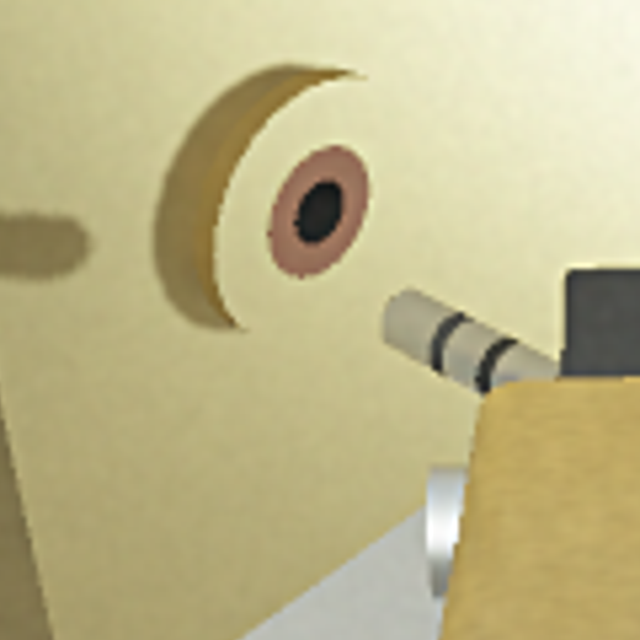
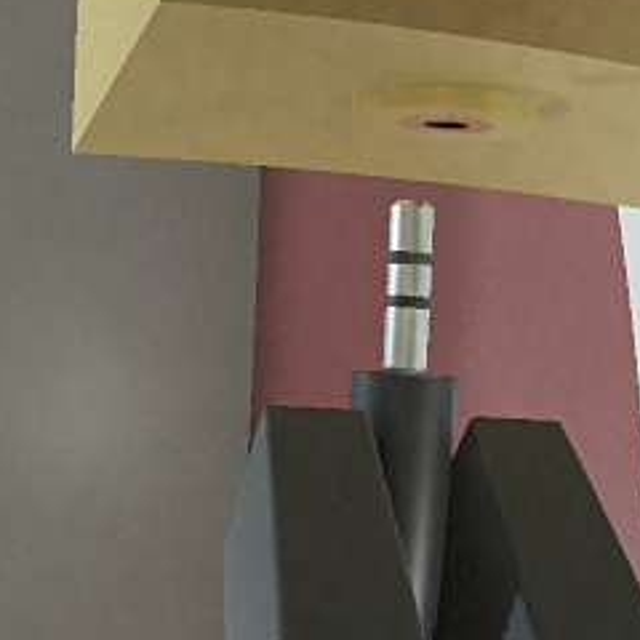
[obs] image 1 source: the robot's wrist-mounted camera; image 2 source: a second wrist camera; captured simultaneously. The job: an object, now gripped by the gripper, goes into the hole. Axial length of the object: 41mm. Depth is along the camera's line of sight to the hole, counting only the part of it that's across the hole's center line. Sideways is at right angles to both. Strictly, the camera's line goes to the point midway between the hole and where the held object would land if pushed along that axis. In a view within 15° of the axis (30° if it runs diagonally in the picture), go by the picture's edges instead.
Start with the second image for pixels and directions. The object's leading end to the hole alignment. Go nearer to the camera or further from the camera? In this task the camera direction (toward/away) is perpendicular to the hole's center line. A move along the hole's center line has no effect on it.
further
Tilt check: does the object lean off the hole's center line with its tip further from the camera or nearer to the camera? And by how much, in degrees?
0°
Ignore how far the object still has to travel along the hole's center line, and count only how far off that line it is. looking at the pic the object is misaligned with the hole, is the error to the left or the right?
to the left
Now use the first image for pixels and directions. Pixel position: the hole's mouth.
(319, 212)
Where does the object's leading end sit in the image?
(395, 314)
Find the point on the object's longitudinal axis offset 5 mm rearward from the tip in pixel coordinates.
(461, 348)
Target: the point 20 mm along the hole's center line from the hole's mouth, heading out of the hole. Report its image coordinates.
(587, 344)
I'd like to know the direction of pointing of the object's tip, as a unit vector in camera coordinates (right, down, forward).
[-0.76, -0.30, 0.57]
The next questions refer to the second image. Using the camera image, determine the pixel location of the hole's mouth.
(445, 124)
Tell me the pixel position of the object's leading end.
(412, 201)
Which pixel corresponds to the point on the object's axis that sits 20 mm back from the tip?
(399, 447)
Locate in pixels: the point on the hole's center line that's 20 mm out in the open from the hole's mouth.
(436, 364)
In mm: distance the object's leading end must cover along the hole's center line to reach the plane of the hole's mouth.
6.9 mm
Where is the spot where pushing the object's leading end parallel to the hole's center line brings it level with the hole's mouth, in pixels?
(414, 118)
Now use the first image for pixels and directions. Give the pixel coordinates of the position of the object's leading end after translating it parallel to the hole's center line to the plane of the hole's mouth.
(309, 269)
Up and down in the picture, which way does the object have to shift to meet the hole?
Up
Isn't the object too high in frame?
No
